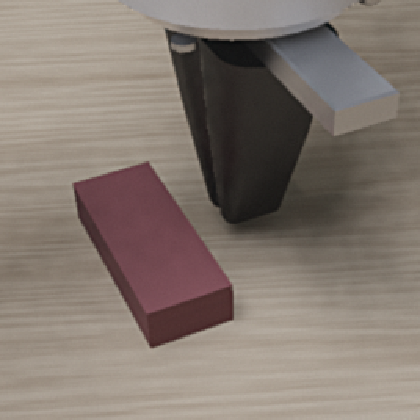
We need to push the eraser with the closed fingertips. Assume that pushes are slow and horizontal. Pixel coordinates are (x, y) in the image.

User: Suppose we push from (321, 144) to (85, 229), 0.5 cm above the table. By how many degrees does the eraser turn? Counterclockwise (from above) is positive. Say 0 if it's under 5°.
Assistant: 52
